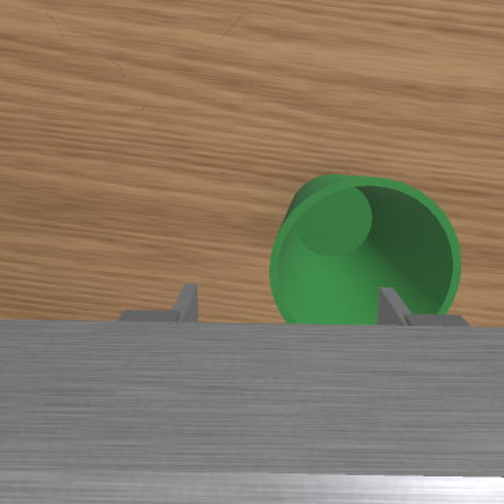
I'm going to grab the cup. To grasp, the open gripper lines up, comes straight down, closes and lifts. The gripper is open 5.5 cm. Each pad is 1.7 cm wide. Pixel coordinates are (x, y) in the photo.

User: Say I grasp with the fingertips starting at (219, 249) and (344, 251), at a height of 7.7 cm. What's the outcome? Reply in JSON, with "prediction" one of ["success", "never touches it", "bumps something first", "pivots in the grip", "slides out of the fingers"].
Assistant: {"prediction": "success"}
